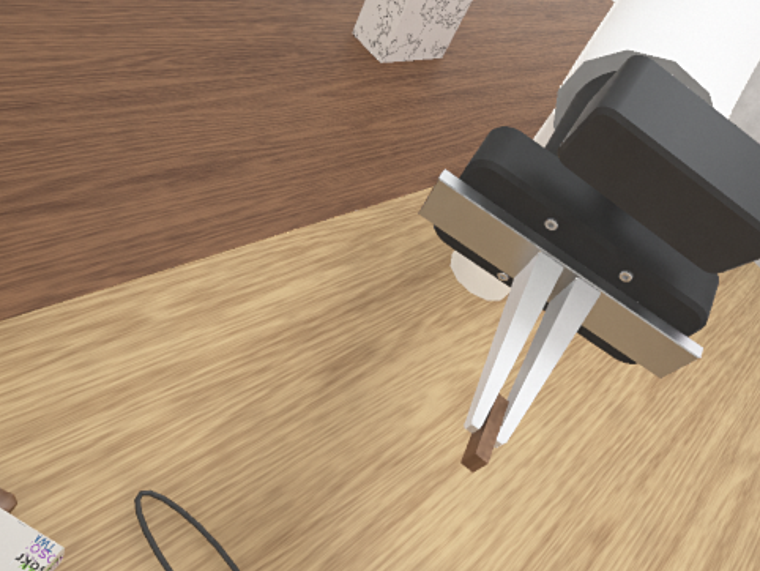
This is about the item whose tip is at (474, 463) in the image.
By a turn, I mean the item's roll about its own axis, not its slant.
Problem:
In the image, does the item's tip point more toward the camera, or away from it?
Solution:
Toward
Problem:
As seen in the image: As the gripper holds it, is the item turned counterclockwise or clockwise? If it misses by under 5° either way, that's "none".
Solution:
Clockwise
